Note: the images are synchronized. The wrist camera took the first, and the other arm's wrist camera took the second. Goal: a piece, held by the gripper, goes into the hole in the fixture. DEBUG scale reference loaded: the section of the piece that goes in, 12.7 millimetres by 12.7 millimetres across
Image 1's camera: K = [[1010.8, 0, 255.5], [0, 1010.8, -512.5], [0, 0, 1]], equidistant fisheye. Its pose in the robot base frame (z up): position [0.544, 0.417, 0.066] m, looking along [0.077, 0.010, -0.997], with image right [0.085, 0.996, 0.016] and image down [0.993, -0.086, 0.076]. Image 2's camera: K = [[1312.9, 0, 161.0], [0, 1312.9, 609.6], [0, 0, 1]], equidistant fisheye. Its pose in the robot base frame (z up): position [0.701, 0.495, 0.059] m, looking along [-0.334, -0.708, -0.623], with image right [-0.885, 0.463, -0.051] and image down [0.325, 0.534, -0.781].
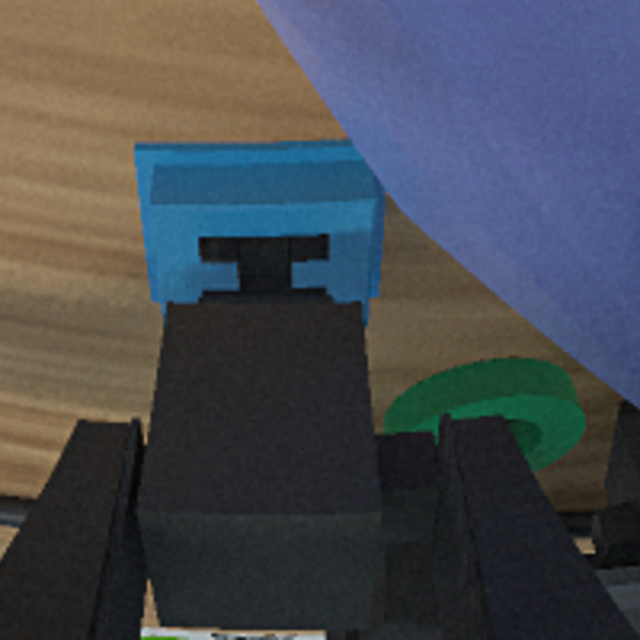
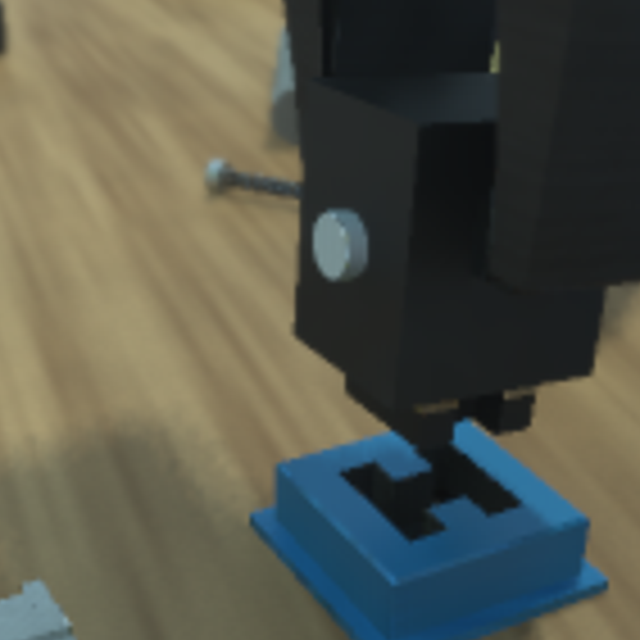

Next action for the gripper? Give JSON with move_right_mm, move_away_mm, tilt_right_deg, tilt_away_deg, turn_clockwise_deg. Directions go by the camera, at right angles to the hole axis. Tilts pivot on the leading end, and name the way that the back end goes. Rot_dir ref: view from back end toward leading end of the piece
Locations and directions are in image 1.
{"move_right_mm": 0.0, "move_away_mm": 0.0, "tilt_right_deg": 2, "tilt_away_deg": 5, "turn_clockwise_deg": 0}
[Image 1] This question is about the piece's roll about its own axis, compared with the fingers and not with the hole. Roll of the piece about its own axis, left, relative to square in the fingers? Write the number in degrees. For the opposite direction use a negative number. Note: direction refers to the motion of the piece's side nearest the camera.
0
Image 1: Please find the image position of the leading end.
[267, 334]
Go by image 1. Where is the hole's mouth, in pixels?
[265, 276]
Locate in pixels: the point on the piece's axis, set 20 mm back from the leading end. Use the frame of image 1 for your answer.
[263, 486]
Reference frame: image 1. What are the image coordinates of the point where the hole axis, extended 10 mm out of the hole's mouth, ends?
[267, 345]
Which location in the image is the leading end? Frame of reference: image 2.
[435, 412]
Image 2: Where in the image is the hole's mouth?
[430, 487]
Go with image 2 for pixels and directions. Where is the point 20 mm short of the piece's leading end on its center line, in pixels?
[458, 208]
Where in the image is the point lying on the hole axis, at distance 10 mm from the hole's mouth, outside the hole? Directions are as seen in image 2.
[437, 398]
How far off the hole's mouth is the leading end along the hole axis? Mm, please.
8.5 mm
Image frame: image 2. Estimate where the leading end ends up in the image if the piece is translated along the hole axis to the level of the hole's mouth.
[430, 488]
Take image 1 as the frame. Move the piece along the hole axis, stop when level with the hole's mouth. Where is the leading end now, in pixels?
[265, 276]
